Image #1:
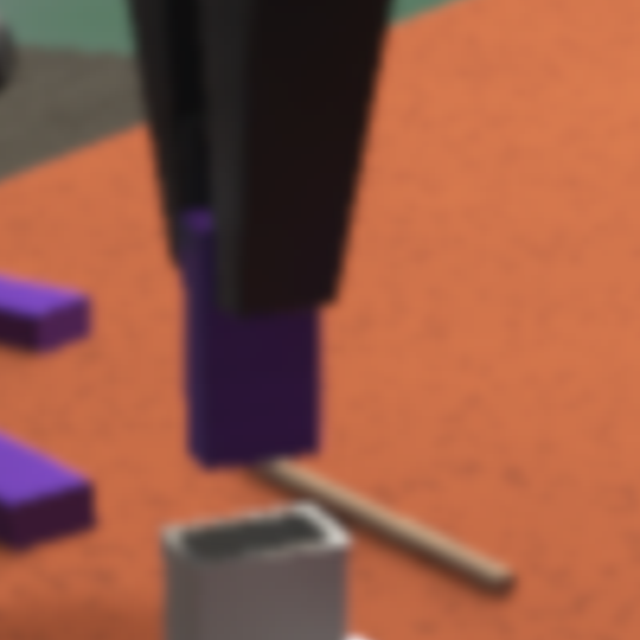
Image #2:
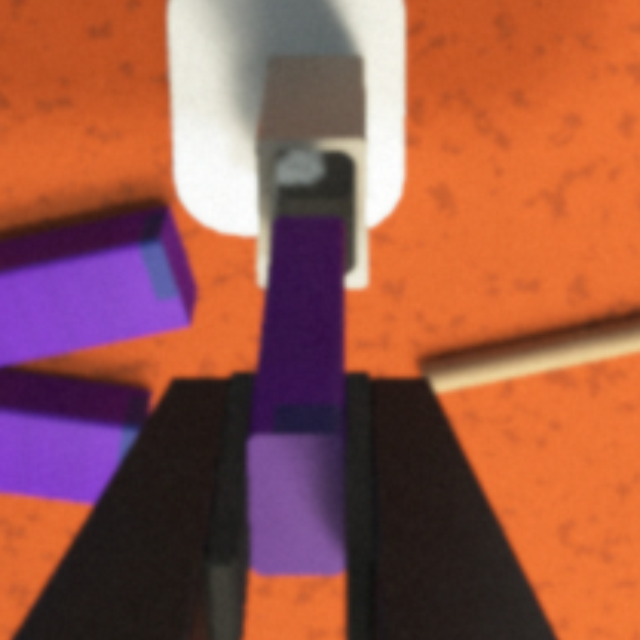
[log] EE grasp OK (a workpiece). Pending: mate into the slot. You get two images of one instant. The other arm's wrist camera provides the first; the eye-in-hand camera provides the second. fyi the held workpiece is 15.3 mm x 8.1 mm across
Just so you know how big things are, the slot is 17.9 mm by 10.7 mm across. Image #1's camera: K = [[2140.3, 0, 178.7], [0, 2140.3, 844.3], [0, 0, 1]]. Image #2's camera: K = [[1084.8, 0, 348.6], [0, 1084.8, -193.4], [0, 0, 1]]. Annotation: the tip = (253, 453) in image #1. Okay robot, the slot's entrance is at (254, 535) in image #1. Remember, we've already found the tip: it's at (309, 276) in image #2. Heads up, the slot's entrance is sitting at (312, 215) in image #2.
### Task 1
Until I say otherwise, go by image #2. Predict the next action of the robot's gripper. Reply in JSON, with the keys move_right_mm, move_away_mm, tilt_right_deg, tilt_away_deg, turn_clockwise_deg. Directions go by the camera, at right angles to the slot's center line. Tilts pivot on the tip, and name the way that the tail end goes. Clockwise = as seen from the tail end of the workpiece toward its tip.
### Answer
{"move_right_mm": 0.0, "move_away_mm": 0.0, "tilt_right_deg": 0, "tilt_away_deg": 0, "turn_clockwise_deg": 0}
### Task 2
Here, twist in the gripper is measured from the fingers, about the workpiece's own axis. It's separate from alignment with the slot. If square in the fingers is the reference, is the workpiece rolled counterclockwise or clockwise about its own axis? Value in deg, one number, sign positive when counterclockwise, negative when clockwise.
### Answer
0.0
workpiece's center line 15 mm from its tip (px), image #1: (251, 332)
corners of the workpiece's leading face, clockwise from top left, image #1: (183, 451), (299, 434), (324, 455), (205, 473)
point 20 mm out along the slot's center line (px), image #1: (252, 378)
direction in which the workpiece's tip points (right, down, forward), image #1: [0.03, 0.86, 0.51]
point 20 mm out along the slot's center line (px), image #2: (305, 338)
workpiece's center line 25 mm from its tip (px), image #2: (299, 469)
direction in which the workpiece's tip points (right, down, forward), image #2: [0.00, -0.27, 0.96]
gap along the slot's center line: 10.7 mm
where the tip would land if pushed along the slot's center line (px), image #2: (312, 215)
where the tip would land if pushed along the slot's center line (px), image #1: (254, 535)
